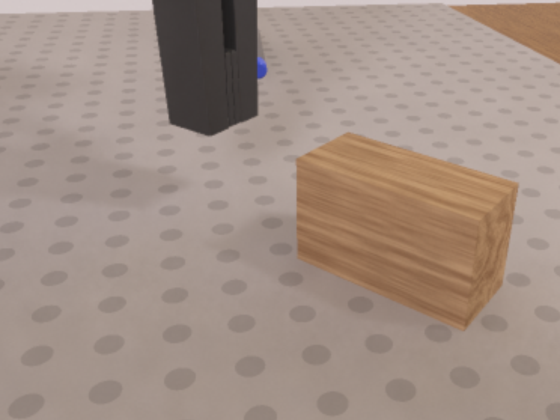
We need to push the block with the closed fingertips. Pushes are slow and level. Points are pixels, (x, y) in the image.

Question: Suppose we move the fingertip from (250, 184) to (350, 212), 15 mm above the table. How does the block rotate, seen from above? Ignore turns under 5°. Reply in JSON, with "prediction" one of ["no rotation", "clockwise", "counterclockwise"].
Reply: {"prediction": "no rotation"}
